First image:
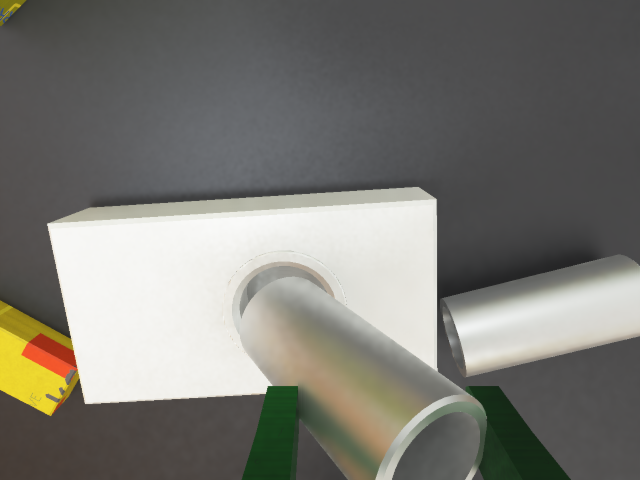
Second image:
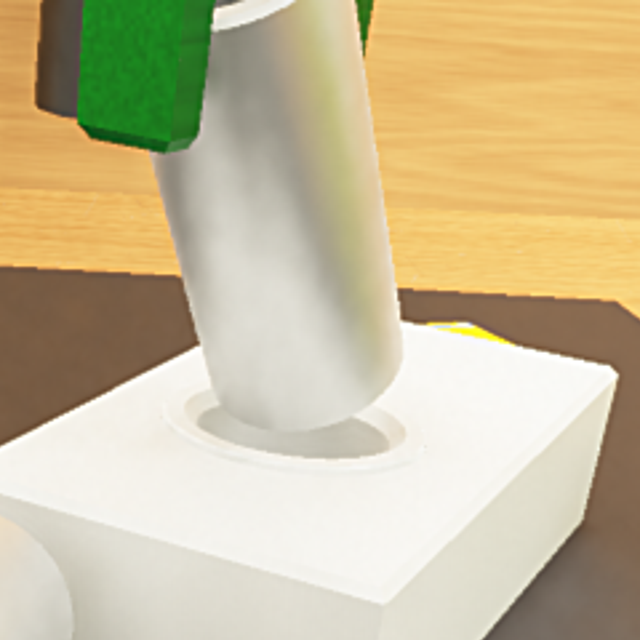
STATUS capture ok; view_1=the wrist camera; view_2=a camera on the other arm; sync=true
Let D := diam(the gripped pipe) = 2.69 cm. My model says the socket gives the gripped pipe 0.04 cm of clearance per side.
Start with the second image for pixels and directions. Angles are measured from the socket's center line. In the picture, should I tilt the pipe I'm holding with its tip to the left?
Yes
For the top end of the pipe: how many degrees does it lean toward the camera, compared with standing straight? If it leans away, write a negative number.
+27°
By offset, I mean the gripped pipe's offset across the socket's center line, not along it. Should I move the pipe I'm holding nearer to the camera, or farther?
I should move it farther.
